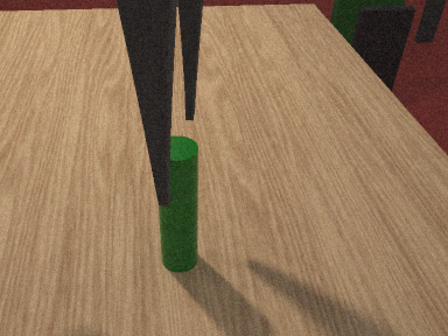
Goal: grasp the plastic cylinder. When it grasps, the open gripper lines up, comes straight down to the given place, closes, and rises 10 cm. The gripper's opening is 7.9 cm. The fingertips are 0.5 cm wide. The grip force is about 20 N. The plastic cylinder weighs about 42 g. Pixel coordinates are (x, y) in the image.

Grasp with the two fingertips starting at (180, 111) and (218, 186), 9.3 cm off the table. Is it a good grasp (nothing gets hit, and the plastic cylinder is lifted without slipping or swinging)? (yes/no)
no
